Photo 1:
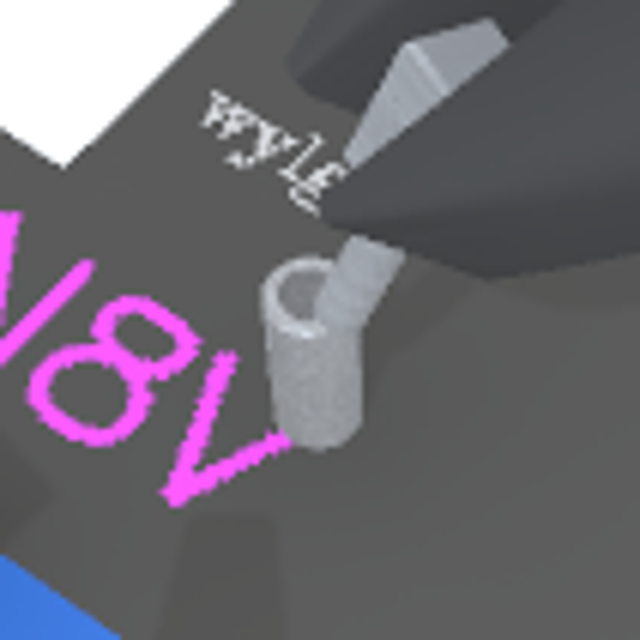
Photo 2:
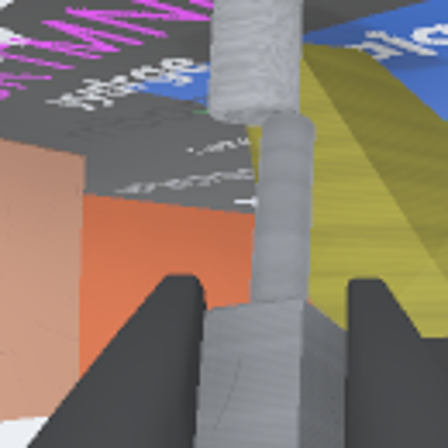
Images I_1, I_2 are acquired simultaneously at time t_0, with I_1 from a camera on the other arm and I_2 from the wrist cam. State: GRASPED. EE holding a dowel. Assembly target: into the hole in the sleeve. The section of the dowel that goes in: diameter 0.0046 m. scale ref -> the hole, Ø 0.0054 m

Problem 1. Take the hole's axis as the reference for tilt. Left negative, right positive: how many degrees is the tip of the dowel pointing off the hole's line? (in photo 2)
2°
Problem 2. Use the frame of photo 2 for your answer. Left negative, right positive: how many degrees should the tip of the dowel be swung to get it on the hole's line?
-2°
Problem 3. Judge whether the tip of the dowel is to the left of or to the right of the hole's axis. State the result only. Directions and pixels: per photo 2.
right
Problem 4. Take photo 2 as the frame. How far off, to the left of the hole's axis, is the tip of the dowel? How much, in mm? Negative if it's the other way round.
-3.1
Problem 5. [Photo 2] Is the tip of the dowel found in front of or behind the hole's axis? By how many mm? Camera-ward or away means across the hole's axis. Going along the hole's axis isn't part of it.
in front, 2.3 mm
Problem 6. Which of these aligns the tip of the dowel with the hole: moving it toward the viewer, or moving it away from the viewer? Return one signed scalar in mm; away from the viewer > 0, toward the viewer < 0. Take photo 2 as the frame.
2.3
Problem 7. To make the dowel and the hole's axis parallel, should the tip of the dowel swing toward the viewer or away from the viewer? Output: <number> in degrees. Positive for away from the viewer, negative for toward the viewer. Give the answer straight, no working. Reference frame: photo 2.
-22
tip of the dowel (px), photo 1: (337, 315)
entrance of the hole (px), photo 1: (308, 294)
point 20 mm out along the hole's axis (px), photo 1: (296, 152)
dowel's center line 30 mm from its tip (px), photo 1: (469, 87)
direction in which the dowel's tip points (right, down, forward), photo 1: [-0.35, 0.53, 0.77]
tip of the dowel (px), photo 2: (288, 124)
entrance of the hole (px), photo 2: (253, 117)
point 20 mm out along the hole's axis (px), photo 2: (247, 341)
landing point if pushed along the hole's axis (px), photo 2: (288, 112)
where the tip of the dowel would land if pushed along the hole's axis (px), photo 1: (338, 322)
